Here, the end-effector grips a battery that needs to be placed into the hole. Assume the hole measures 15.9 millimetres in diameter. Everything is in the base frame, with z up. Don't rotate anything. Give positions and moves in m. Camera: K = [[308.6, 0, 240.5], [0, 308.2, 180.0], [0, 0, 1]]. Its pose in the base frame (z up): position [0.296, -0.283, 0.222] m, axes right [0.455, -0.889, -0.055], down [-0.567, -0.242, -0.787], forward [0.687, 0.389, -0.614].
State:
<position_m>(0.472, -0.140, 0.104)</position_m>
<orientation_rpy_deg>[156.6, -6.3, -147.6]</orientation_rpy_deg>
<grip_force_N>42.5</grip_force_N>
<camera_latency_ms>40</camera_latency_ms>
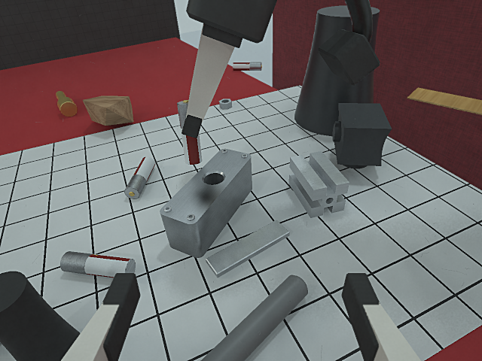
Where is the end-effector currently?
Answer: (0.472, -0.140, 0.104)
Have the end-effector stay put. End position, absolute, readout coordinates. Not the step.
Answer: (0.472, -0.140, 0.104)
